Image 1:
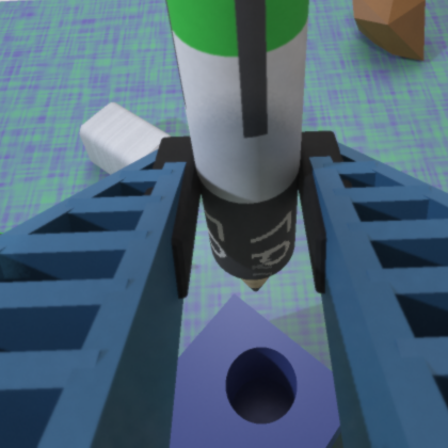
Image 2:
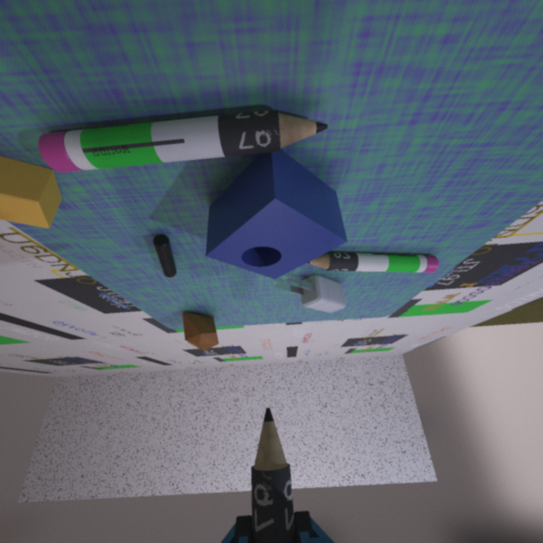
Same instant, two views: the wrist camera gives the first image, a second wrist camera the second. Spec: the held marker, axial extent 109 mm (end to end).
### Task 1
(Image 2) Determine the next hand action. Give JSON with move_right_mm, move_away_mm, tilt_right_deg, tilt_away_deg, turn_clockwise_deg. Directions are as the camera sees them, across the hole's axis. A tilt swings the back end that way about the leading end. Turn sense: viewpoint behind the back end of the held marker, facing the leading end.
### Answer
{"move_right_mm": -0.1, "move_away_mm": 1.9, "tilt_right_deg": 0, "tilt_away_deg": 0, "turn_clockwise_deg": 0}
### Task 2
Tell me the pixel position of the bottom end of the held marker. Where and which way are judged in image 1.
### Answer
(255, 288)
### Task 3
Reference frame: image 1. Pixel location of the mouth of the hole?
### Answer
(261, 383)
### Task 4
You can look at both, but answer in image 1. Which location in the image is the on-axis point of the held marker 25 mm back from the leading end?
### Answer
(251, 220)
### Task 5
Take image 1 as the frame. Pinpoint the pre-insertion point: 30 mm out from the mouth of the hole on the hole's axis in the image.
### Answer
(259, 348)
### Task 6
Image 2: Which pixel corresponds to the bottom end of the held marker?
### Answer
(268, 407)
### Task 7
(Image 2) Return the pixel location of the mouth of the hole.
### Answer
(261, 257)
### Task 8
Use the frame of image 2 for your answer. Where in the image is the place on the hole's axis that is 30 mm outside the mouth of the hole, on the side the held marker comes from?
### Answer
(263, 312)
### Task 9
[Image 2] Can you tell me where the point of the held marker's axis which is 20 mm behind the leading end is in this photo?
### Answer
(270, 470)
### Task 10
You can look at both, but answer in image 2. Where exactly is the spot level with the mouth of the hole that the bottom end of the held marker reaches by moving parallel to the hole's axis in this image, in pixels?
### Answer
(261, 255)
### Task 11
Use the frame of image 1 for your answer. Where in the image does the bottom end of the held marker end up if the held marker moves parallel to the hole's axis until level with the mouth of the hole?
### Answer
(261, 390)
